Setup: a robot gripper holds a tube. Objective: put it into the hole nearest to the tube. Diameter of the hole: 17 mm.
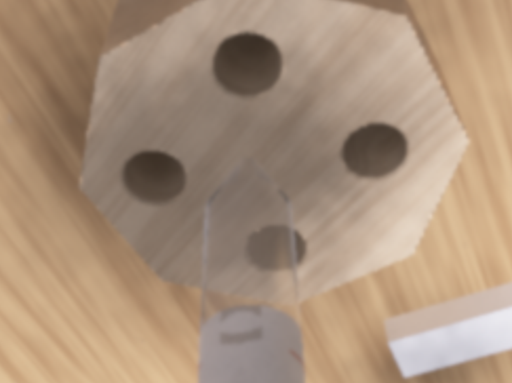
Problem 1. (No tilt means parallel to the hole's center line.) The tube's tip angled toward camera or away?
toward
